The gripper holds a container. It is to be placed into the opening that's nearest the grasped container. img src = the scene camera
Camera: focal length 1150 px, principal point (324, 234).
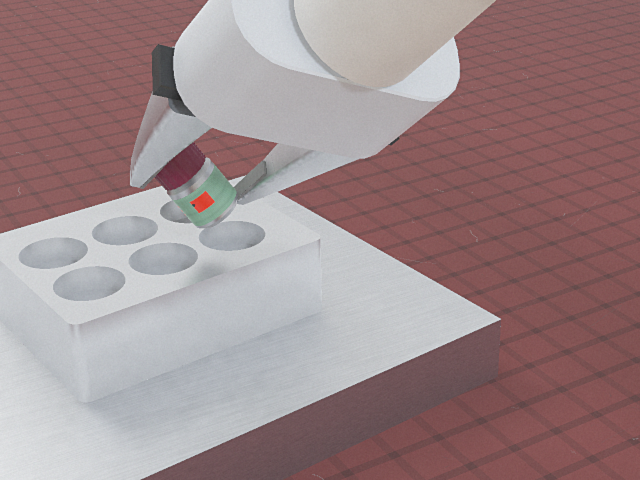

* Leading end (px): (219, 212)
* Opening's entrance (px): (232, 235)
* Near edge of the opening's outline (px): (233, 250)
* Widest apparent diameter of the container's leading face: 43 px
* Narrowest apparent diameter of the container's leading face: 16 px
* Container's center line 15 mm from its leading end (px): (195, 184)
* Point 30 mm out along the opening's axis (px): (227, 164)
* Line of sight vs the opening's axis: 64 degrees
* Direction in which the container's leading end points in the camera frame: [0.57, 0.70, 0.43]
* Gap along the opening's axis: 13 mm
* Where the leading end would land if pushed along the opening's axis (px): (221, 244)
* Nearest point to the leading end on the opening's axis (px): (230, 204)
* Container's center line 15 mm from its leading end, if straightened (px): (217, 176)
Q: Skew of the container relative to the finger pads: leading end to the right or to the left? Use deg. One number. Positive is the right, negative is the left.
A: +53
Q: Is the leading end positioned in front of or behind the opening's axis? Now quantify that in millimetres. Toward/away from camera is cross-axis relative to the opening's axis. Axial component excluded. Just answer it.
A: 7 mm in front
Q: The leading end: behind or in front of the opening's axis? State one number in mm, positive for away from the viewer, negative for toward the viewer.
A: -7
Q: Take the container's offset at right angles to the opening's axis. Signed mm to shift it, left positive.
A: -4 mm
